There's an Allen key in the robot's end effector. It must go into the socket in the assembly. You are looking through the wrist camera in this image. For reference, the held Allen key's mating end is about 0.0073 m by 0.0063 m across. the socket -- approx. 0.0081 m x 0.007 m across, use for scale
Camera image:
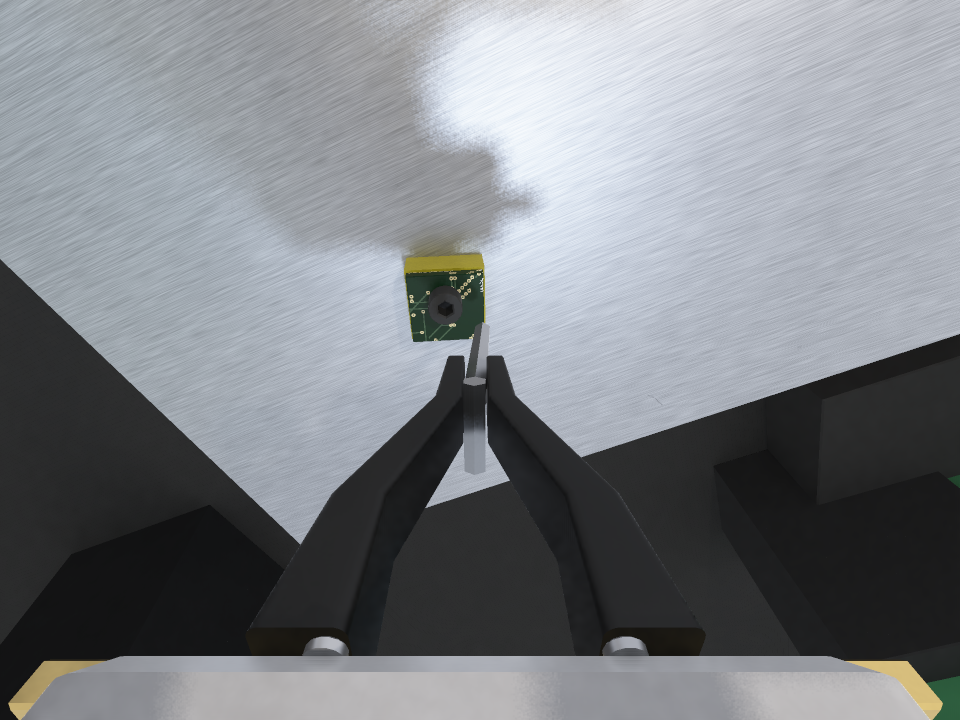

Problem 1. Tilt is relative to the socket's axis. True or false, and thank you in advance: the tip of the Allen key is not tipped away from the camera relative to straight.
False

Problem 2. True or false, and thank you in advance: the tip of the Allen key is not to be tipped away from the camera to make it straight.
True

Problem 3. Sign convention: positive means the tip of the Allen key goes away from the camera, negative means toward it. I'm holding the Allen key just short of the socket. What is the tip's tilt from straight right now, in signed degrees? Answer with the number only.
14

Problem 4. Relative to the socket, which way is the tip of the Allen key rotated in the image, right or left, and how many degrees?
Right, 5 degrees

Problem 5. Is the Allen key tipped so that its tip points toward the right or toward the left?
Its tip points toward the right.

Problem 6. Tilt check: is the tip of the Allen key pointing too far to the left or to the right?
right

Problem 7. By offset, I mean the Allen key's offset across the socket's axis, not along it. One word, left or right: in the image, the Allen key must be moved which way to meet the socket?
left

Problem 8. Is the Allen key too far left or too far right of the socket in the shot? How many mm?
Right, 16.3 mm

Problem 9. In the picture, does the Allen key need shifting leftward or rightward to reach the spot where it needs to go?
It needs shifting leftward.
